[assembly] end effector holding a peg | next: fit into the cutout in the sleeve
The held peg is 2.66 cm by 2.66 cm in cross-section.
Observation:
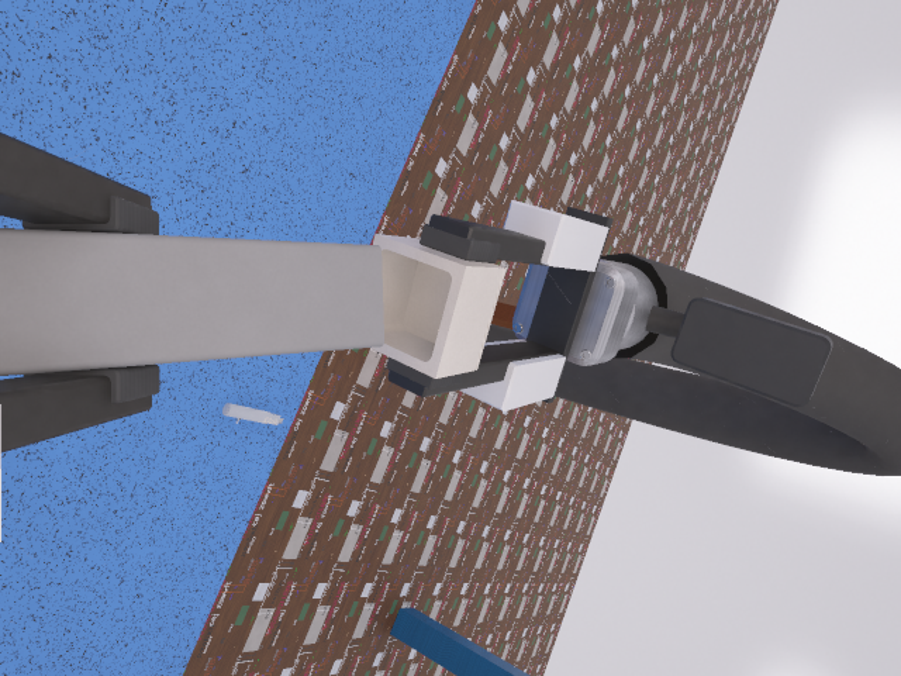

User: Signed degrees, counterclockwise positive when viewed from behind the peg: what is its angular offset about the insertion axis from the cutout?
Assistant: +20
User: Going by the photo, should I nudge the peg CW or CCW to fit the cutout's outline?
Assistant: Nudge it 20° CW.
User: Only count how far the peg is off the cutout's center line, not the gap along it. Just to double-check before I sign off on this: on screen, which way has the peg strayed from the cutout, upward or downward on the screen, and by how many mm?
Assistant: Upward, 2.6 mm
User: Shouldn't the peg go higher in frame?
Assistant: No
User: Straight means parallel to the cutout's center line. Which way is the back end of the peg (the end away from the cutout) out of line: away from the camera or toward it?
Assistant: Away from the camera
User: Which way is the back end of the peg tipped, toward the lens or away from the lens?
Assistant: Away from the lens
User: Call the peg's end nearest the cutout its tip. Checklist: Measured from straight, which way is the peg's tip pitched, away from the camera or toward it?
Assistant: The tip is pitched 16° toward the camera.
